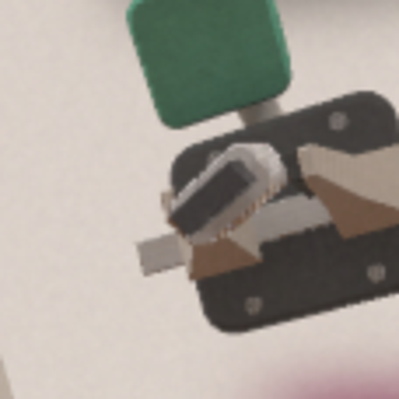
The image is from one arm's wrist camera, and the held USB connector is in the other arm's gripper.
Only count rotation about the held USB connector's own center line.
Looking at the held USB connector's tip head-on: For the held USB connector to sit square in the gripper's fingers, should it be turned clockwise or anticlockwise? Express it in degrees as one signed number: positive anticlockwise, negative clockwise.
-26
